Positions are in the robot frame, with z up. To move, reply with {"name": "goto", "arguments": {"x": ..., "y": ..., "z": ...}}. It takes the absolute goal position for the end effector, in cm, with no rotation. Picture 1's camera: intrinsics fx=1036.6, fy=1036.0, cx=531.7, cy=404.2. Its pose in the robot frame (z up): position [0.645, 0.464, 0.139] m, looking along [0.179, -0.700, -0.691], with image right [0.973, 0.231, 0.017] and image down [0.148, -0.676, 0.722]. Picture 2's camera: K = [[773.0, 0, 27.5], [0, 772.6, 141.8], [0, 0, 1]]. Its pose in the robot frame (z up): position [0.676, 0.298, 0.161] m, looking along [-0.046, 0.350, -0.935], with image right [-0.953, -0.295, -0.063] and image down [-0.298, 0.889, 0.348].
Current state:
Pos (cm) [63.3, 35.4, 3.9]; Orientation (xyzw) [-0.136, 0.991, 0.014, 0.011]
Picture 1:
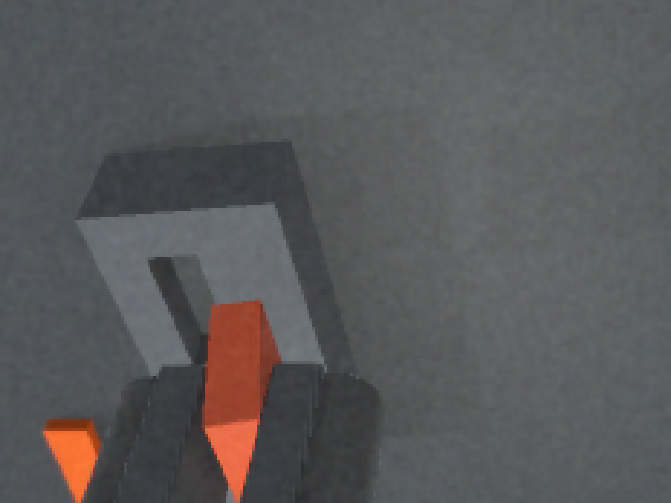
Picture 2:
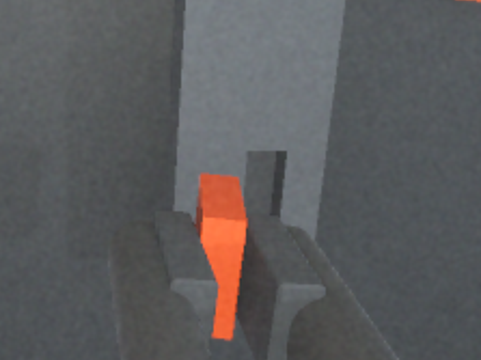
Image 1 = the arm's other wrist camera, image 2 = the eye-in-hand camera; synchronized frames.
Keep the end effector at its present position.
{"name": "goto", "arguments": {"x": 63.3, "y": 35.4, "z": 3.9}}
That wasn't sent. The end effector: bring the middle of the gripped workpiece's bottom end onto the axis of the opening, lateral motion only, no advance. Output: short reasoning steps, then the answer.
Now at [63.3, 35.4, 3.9]
Move by [-1.1, -0.4, 0.0]
x: 63.3 - 1.1 = 62.2
y: 35.4 - 0.4 = 35.0
z: 3.9 + 0.0 = 3.9
Answer: {"name": "goto", "arguments": {"x": 62.2, "y": 35.0, "z": 3.9}}
